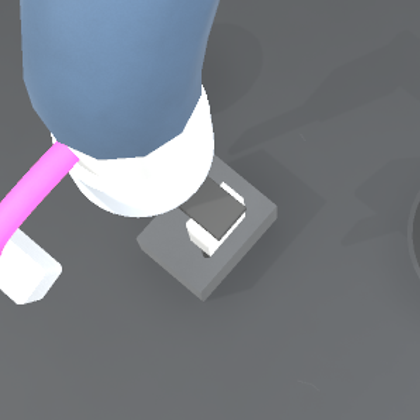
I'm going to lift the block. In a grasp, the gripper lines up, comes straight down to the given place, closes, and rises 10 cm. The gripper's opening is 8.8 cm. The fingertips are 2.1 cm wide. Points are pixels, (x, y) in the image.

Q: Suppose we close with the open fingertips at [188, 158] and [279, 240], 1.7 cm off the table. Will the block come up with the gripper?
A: Yes
